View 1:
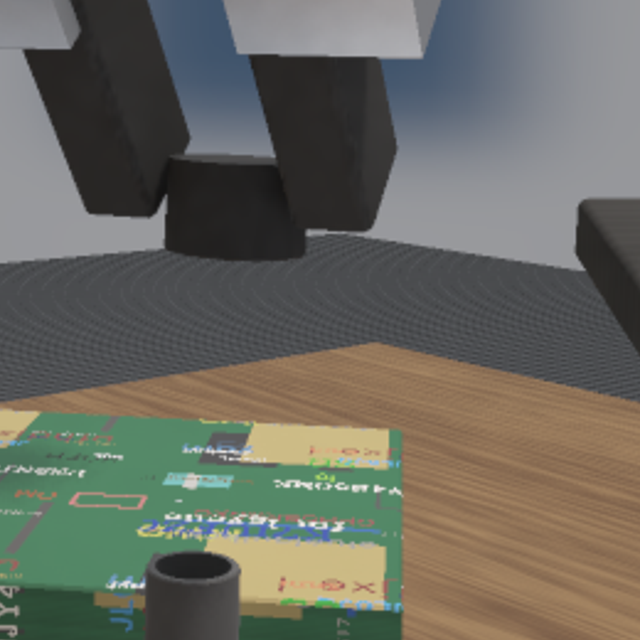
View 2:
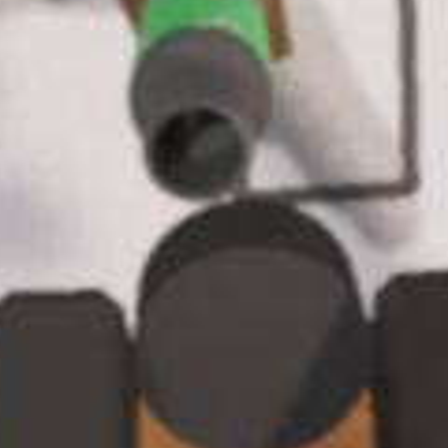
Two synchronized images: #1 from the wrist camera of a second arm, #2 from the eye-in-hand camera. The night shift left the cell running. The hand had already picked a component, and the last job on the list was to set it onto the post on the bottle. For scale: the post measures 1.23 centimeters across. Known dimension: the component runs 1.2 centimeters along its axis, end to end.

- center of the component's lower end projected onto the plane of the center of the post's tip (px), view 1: (227, 569)
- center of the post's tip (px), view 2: (197, 151)
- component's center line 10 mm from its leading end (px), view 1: (238, 173)
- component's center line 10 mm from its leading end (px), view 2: (251, 347)
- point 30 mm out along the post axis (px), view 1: (198, 336)
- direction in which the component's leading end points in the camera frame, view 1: [-0.05, 1.00, 0.04]
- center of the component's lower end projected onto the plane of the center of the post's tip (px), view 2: (239, 144)
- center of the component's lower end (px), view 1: (234, 251)
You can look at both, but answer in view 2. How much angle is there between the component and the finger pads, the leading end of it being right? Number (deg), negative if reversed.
-1
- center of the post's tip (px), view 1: (193, 565)
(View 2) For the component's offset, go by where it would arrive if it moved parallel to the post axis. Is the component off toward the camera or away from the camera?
toward the camera
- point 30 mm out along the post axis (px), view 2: (194, 256)
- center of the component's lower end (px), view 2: (246, 298)
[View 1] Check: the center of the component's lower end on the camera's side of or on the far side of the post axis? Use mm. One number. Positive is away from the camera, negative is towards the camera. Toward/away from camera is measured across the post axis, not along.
-1.1
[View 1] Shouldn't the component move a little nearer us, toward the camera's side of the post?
No
